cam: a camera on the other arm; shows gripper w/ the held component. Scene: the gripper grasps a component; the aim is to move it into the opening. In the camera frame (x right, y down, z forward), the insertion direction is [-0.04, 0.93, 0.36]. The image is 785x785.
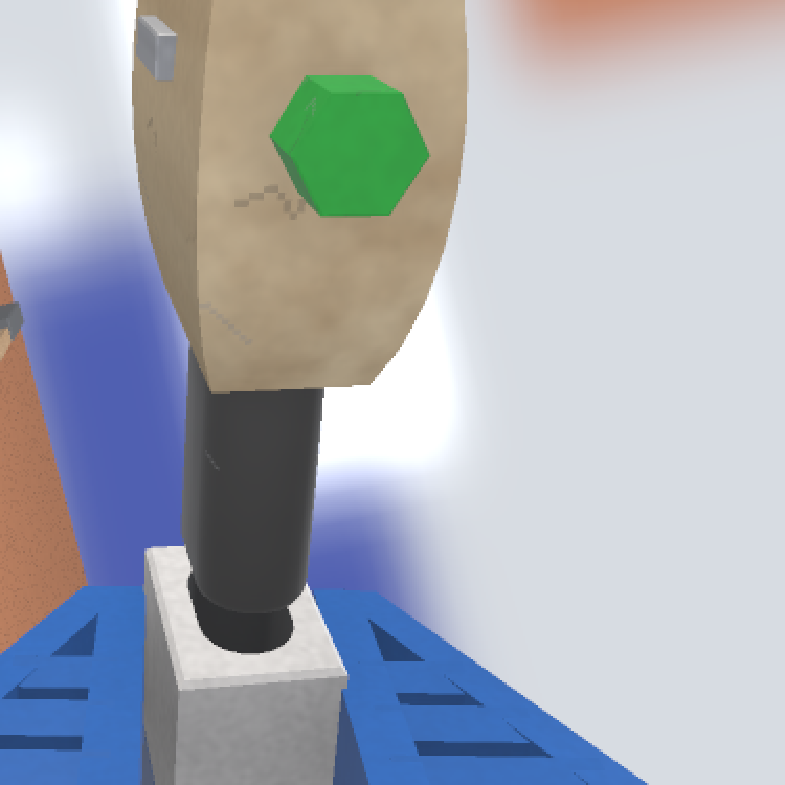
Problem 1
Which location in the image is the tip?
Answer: [241, 559]

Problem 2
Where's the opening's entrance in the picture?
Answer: [239, 603]

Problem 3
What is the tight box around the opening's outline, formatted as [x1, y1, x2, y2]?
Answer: [187, 558, 293, 653]

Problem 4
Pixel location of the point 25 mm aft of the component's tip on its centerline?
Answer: [271, 115]

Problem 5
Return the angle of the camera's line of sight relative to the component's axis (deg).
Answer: 55 deg

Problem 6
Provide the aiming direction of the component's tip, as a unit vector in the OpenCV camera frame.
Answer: [-0.03, 0.93, 0.36]

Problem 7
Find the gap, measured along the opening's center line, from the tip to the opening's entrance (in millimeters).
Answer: 11.4 mm

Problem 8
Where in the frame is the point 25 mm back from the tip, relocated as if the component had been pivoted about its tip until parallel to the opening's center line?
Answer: [272, 115]

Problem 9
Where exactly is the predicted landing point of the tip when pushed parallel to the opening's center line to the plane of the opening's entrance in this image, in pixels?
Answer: [229, 720]

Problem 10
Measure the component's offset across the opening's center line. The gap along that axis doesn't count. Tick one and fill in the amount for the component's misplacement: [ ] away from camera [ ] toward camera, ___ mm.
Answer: Toward camera, 11.2 mm

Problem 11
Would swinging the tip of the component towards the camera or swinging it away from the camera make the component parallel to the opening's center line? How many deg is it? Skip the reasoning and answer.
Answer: 0 deg

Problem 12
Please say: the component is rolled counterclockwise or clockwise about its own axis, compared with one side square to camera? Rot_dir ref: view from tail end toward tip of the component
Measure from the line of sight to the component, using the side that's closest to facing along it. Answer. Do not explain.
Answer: Counterclockwise
